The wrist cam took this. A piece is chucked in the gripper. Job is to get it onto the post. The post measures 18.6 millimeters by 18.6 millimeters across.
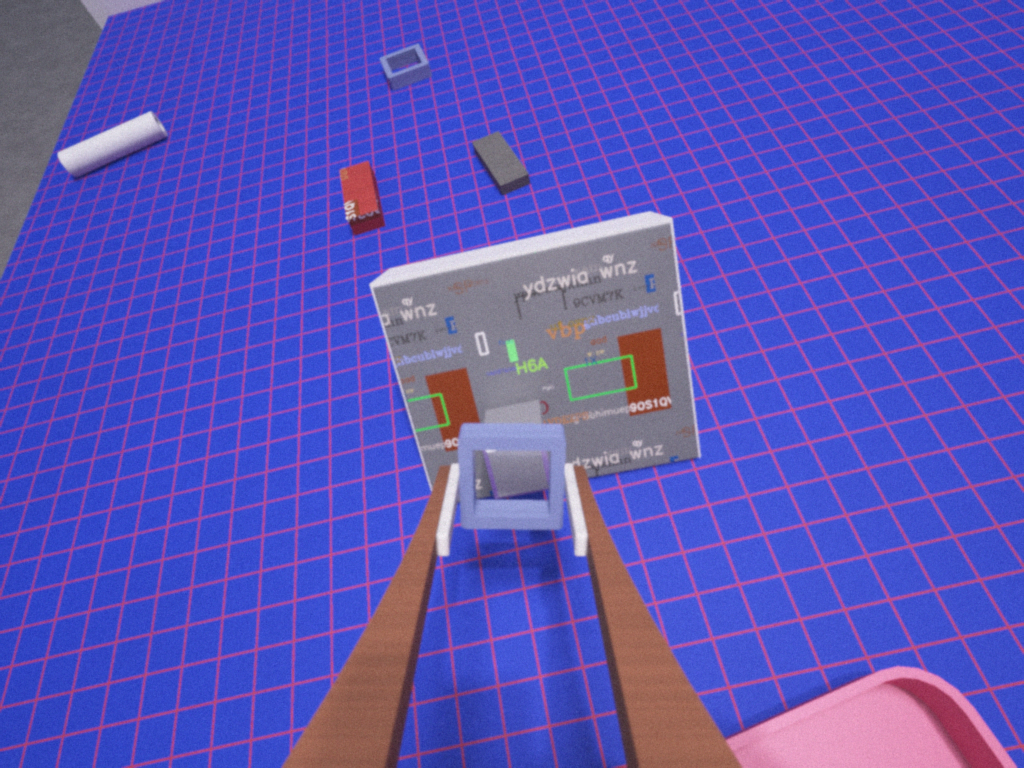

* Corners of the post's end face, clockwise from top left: [487, 452], [538, 442], [548, 487], [498, 497]
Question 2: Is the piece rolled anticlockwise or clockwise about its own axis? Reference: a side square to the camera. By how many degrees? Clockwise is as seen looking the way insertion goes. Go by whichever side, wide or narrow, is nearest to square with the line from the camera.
Anticlockwise, 2°
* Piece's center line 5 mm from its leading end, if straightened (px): [512, 477]
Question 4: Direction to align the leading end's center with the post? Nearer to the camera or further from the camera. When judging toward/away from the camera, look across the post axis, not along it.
Further
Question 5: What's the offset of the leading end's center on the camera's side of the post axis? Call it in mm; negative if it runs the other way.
9
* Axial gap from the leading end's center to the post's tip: 15 mm
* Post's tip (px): [518, 470]
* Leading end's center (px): [512, 468]
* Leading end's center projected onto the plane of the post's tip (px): [512, 443]
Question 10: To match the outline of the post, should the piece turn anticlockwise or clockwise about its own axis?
Anticlockwise
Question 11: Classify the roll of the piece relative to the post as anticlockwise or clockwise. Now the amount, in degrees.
Clockwise, 12°
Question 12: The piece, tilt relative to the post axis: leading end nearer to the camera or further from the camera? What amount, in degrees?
Nearer, 1°
